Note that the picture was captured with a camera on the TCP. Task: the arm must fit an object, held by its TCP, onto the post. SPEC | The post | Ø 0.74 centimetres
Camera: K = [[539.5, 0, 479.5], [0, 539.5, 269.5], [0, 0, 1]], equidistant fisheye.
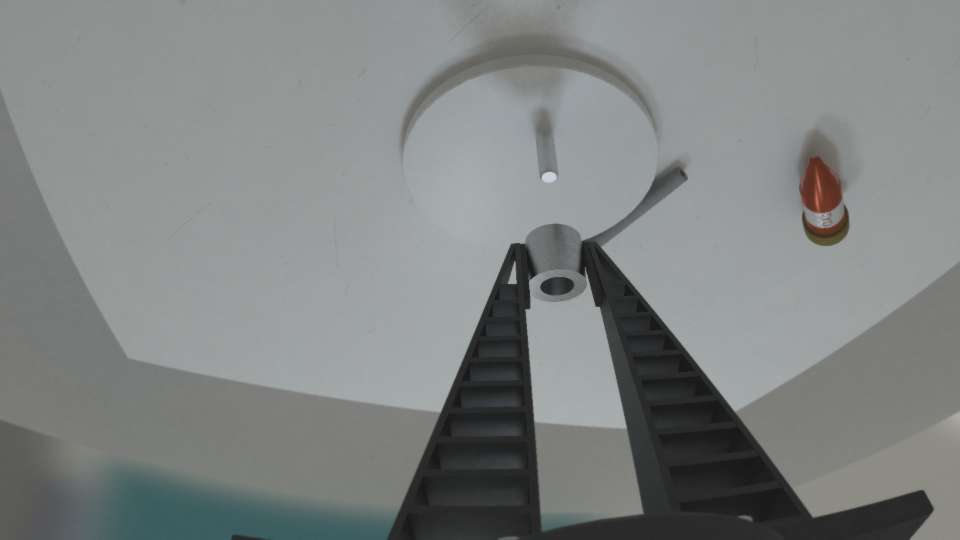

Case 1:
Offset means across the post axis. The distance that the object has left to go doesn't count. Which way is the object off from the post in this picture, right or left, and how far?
Left, 1 mm
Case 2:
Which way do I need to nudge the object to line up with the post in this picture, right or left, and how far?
Right, 1 mm
